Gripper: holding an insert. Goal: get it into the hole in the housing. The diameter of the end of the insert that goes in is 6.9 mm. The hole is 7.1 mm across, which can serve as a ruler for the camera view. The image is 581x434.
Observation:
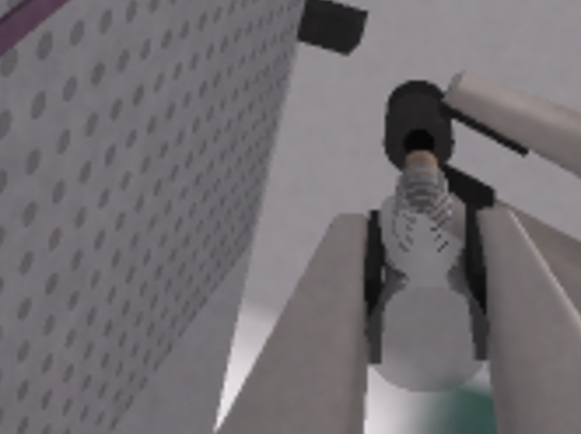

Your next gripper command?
It's lined up and straight, so slide it straight in.
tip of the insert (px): x=420, y=164
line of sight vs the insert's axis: 22°
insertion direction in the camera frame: [0.02, -0.39, 0.92]
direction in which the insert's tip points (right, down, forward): [0.02, -0.39, 0.92]
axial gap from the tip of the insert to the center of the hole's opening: 13 mm
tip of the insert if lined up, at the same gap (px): x=419, y=164
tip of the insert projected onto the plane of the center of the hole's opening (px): x=419, y=143
